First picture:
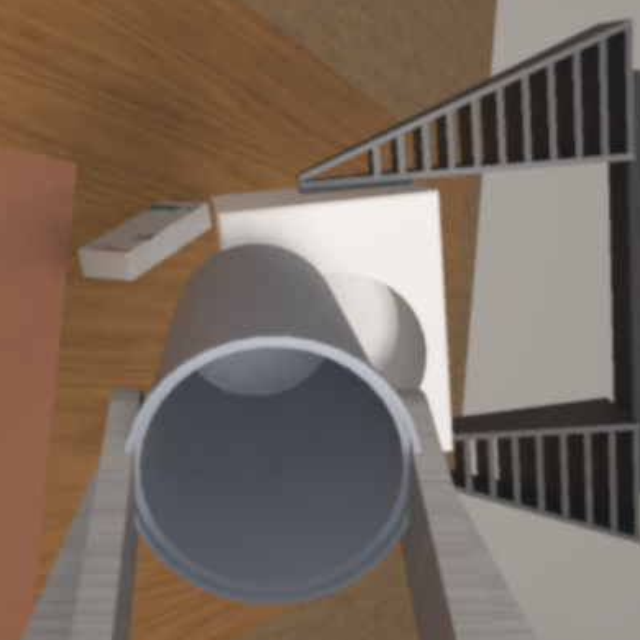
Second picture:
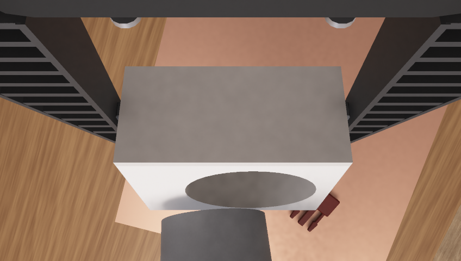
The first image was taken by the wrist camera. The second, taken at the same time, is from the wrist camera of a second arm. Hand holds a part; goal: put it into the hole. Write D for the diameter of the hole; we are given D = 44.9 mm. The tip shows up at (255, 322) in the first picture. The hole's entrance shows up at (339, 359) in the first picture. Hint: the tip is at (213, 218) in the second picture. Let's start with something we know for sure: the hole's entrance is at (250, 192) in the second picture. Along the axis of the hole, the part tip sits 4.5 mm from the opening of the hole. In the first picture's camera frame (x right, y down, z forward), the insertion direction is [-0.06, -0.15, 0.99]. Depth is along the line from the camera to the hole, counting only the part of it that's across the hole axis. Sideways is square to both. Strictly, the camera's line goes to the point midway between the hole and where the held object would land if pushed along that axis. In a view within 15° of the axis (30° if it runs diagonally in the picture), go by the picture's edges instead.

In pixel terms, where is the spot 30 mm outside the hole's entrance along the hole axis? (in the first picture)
(367, 405)
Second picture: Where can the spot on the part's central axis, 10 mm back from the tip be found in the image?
(215, 244)
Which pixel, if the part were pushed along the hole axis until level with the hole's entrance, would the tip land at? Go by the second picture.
(213, 206)
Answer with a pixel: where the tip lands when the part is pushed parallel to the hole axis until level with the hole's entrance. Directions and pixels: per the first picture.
(254, 317)
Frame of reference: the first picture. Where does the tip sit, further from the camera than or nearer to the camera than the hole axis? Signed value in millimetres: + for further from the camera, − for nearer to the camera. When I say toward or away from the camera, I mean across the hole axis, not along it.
-20
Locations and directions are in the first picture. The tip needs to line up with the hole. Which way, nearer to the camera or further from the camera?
further
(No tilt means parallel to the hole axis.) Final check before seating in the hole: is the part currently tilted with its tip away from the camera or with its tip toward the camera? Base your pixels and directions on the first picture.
It is tilted with its tip 3.0° toward the camera.
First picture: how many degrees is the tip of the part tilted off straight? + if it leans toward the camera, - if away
+3.0°
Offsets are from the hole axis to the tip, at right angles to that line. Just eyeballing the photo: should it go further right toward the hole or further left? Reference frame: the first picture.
It should go further right.
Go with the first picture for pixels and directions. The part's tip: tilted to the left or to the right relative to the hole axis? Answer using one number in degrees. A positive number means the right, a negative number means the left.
+5.1
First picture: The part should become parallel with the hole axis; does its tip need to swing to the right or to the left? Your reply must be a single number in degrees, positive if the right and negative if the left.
-5.1
